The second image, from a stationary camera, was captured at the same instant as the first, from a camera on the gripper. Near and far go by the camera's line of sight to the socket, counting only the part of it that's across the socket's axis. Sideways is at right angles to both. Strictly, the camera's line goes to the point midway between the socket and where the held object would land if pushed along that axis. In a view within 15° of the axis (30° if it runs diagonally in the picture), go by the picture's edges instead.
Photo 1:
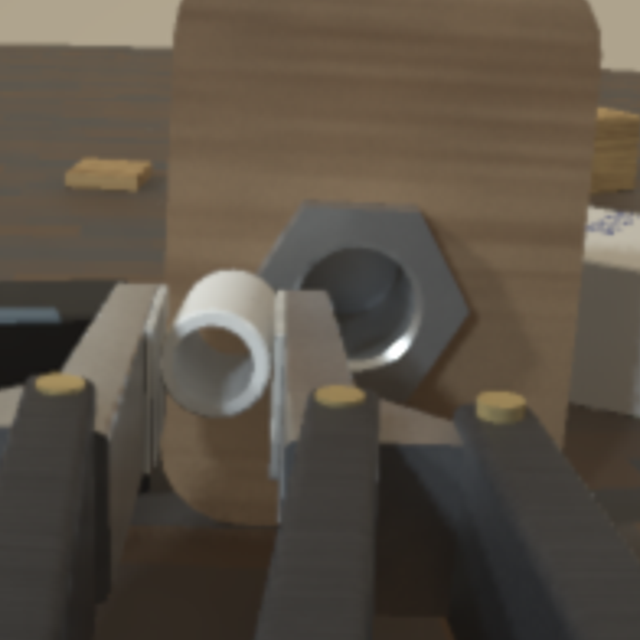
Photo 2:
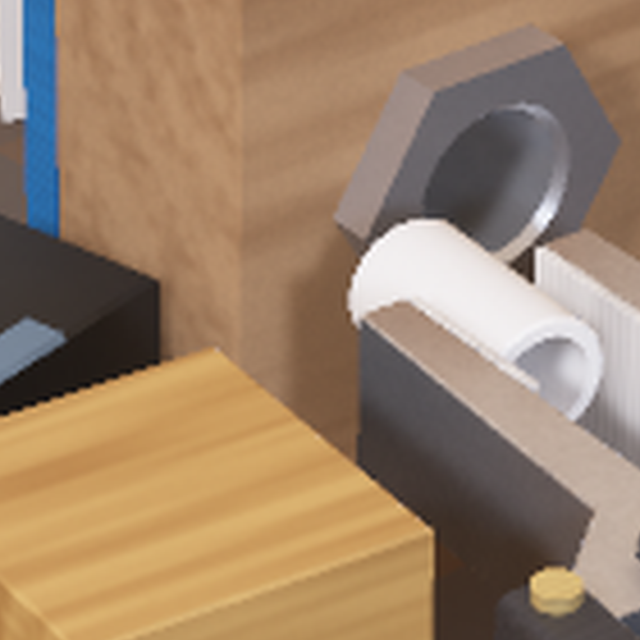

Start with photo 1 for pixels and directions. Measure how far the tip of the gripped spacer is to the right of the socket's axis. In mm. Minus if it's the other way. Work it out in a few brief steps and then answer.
Tip at (233,319), socket at (356,306)
Gap along the axis ≈ 8.5 mm
Pushed straight in, it lands at (233,302)
Its miss has a component of 121.8 px to the left
Scale that way ≈ 7.18 px/mm
Offset = 121.8 / 7.18 = 17.0 mm
Answer: -17.0

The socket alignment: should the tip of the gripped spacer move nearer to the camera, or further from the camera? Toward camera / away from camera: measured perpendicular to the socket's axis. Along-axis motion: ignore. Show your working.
Photo 1: tip at (233,319), socket at (356,306)
Photo 2: tip at (409,282), socket at (495,190)
Let g be the gap along the axis, d the offset away from photo 1's camera, and s the offset to the right in photo 1
s ≈ -17.0 mm
In photo 1 it looks -2.4 mm out along the axis: 0.27 g + 0.95 d + 0.15 s = -2.4
In photo 2 it looks -1.9 mm out along the axis: 0.75 g + 0.52 d + 0.42 s = -1.9
Solving: g = 8.6 mm, d = -2.3 mm
Answer: Further

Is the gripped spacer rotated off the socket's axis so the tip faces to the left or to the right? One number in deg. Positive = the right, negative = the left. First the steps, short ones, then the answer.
Tip at (233,319)
20 mm back along its center line: (215,359)
If it were straight, that would be at (230,365)
The difference has a component of 13.9 px to the left
At about 8.31 px/mm, that's 13.9 / 8.31 = 1.7 mm
Its rear end leans asin(1.7 / 20) = 5° that way, so its tip points to the right
Answer: 5

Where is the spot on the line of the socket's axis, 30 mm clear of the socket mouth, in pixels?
(373,373)

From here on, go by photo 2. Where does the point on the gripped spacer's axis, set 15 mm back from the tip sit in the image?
(496,348)

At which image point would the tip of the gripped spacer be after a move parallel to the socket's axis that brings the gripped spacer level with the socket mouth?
(355,245)
